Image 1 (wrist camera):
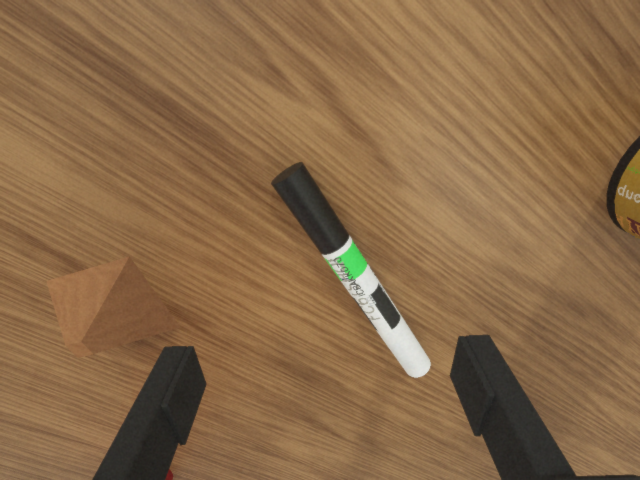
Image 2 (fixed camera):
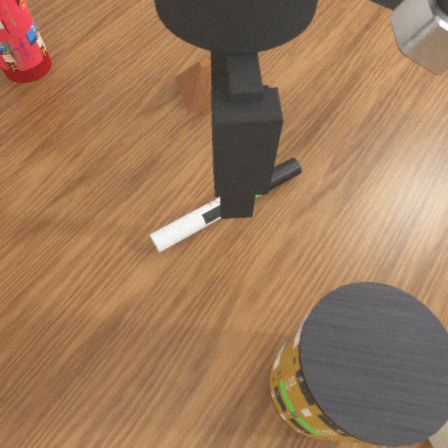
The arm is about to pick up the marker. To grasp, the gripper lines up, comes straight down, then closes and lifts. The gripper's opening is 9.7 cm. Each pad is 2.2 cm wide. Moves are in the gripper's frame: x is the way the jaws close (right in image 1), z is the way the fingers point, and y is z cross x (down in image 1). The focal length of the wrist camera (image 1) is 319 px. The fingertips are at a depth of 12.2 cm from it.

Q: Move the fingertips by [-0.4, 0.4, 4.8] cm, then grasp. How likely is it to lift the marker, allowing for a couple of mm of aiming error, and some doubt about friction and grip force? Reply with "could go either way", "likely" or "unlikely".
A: could go either way

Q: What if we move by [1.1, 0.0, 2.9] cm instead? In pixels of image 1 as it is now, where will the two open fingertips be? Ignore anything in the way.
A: [245, 312] and [455, 304]

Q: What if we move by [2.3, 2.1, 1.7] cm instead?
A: [273, 363] and [483, 356]

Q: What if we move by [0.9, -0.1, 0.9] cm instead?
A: [228, 343] and [467, 334]

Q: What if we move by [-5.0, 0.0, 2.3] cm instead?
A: [108, 326] and [321, 317]

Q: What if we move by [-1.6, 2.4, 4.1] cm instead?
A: [207, 332] and [388, 325]
